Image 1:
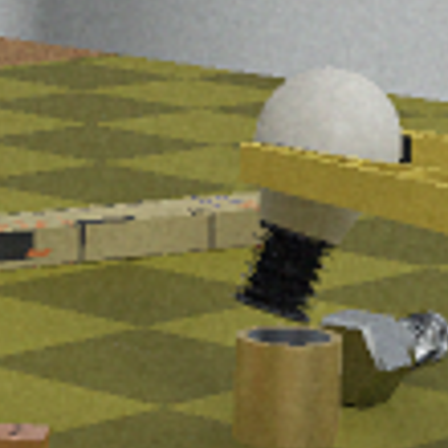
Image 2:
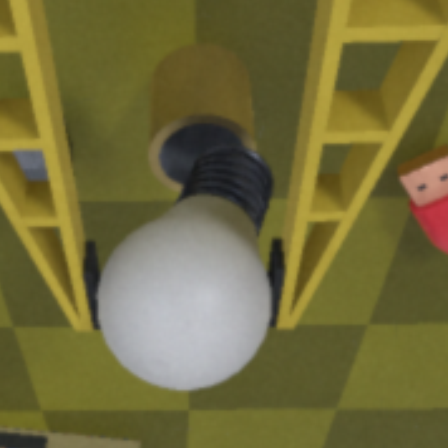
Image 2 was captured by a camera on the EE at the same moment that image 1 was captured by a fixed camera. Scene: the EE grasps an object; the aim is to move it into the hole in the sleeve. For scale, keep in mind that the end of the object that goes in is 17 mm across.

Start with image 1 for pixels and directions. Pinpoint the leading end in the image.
(271, 311)

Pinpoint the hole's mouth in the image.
(289, 335)

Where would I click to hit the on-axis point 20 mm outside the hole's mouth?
(293, 238)

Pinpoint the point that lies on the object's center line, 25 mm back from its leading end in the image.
(311, 193)

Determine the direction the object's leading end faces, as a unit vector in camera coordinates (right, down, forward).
[-0.32, 0.94, 0.13]

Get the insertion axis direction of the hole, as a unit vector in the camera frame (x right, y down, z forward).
[-0.03, 0.96, 0.27]

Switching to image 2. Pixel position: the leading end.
(233, 178)

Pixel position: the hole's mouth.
(202, 157)

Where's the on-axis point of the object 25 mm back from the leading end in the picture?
(200, 261)

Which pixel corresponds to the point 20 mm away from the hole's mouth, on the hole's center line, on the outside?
(204, 232)

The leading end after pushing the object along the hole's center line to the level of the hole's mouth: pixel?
(232, 157)

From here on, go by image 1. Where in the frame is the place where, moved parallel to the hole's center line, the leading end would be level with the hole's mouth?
(269, 340)

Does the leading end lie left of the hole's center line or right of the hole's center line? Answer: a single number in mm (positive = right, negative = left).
-3.9

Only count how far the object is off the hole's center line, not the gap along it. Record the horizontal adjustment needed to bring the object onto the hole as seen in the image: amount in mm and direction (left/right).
3.9 mm right

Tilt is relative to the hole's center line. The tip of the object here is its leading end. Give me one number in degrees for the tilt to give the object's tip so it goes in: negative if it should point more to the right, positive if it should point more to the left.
-16°

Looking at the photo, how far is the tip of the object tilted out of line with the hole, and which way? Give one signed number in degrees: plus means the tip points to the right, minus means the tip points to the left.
-16°

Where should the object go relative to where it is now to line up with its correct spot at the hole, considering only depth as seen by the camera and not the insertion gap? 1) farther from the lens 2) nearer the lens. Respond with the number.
1

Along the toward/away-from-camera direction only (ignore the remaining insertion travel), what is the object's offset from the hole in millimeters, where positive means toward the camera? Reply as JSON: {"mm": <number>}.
{"mm": 4.6}

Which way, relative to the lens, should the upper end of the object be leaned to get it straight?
Toward the lens
